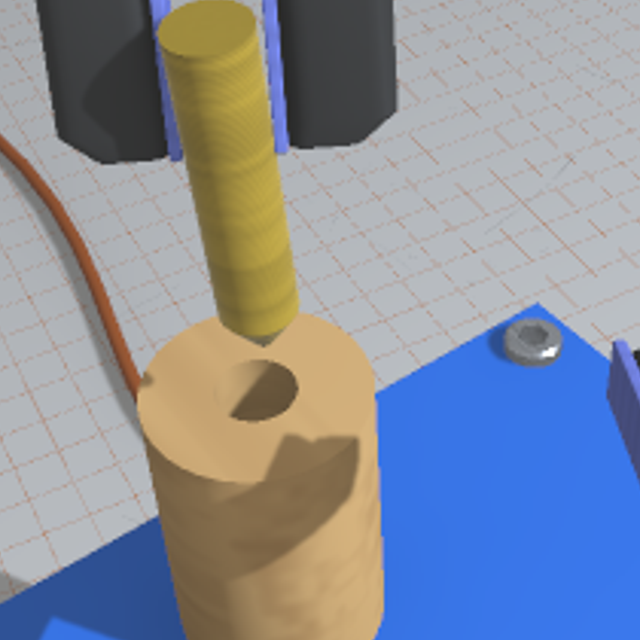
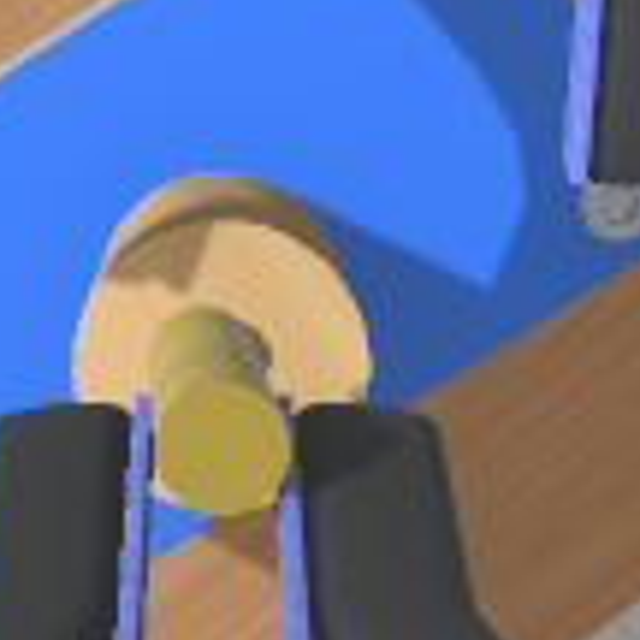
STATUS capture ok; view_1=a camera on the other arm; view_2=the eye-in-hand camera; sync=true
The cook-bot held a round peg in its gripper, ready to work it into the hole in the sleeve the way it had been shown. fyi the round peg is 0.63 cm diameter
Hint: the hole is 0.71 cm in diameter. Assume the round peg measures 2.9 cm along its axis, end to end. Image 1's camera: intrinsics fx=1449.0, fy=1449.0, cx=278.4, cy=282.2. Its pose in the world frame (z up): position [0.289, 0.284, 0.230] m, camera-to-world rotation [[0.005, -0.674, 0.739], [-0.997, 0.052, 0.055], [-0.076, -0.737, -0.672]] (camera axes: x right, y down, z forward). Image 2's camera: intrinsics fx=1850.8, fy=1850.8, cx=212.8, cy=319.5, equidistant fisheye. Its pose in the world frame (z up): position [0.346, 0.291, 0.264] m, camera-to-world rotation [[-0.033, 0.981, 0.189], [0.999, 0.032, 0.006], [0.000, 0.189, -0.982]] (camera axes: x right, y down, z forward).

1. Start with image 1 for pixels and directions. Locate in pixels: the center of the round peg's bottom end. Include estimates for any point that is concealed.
x=264, y=339

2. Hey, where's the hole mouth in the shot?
x=255, y=389

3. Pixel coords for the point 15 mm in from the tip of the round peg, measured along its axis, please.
x=237, y=195

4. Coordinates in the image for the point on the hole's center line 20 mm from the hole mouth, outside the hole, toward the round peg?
x=232, y=204

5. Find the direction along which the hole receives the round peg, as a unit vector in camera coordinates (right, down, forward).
[0.08, 0.74, 0.67]

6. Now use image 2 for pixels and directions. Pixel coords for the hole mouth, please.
x=221, y=368

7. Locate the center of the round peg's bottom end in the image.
x=198, y=347

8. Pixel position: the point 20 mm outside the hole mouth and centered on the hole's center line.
x=222, y=444

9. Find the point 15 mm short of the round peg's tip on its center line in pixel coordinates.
x=209, y=392

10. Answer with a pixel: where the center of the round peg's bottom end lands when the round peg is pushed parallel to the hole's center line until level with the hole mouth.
x=199, y=320

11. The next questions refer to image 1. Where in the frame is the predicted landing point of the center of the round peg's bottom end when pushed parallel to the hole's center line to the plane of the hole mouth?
x=273, y=417

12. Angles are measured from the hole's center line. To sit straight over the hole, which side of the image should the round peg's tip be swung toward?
Left

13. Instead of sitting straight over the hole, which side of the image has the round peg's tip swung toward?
Right

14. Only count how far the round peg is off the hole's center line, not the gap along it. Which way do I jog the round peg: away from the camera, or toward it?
away

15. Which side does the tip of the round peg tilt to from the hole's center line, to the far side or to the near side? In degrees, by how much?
2° to the far side

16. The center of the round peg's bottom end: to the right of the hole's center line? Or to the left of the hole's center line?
right

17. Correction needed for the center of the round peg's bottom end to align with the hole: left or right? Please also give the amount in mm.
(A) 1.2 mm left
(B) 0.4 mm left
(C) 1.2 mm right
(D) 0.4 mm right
A

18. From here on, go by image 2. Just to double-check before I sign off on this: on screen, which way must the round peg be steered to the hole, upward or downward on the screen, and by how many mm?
Downward, 3.3 mm

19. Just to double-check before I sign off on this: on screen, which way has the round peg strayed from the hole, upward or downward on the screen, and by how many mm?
Upward, 3.3 mm

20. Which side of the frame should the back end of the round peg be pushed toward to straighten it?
Left

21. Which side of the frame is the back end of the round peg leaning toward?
Right
